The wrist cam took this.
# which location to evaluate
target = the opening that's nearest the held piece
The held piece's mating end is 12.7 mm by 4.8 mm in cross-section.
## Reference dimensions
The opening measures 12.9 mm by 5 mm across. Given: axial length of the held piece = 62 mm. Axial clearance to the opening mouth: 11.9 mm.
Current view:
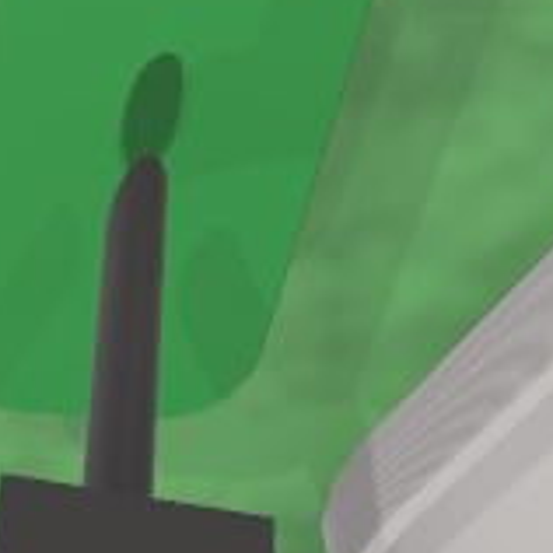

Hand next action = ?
Tilt the held piece's rear end 7° to the right, pivoting on its tip. Shift the held piece 2.7 mm to the right and 1.2 mm toward the viewer. Then guide it straight in.

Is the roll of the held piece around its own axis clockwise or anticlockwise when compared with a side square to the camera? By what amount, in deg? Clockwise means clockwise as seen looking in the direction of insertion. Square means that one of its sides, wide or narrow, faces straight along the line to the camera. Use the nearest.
8° clockwise
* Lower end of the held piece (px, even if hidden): (136, 214)
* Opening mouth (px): (153, 120)
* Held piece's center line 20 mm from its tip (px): (125, 364)
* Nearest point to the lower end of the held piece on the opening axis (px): (166, 197)
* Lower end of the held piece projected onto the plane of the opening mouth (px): (125, 137)
